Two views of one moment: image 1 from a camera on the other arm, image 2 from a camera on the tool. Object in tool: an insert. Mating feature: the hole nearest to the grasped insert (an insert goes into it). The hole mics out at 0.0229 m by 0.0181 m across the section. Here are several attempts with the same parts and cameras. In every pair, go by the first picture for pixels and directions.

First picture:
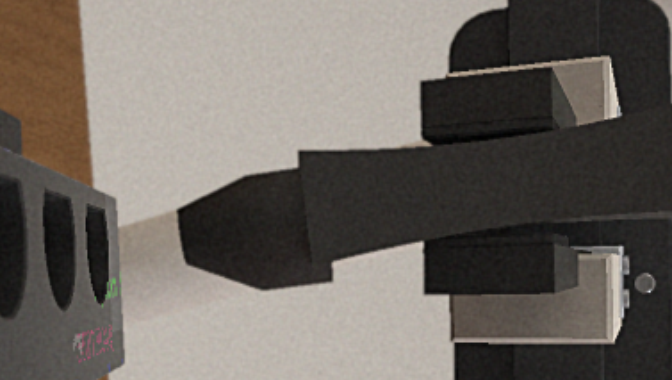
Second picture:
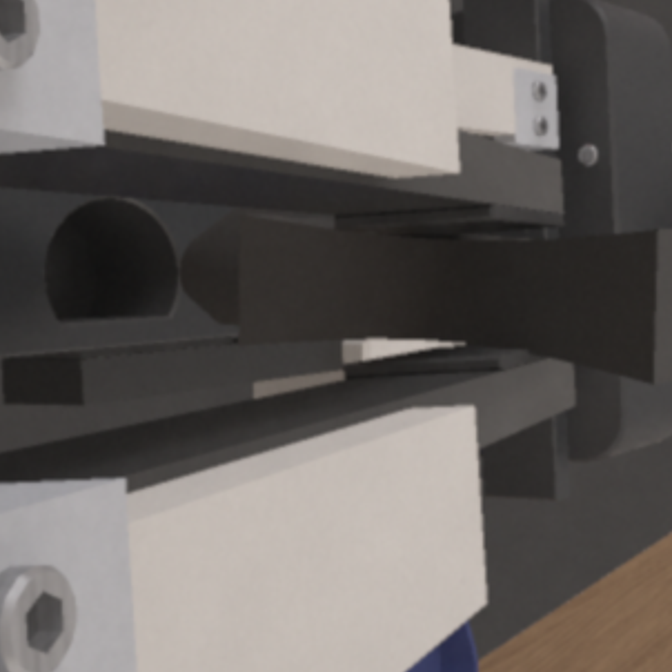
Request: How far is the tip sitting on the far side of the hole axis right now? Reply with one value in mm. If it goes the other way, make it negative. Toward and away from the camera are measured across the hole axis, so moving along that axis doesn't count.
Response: 0
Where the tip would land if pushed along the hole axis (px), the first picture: (61, 237)
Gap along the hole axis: 20 mm

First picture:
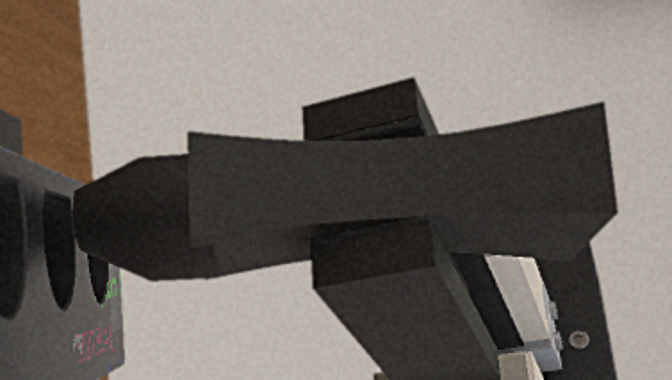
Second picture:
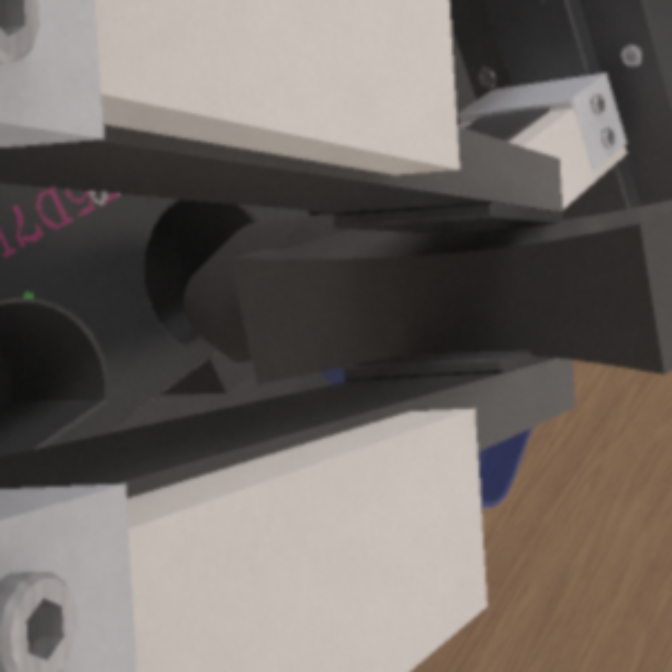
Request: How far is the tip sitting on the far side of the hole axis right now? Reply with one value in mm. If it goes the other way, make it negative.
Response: +4
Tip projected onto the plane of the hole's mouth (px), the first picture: (64, 218)
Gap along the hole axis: 3 mm

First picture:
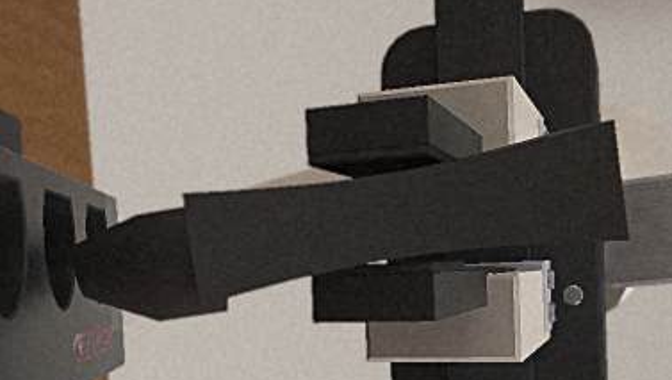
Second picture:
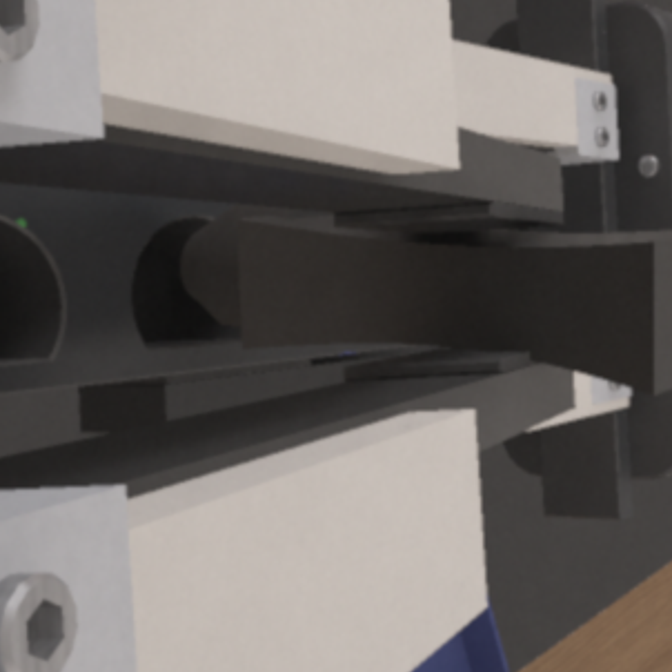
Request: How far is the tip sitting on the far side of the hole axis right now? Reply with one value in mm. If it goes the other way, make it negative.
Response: 0
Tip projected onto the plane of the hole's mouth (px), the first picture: (62, 264)
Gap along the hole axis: 3 mm
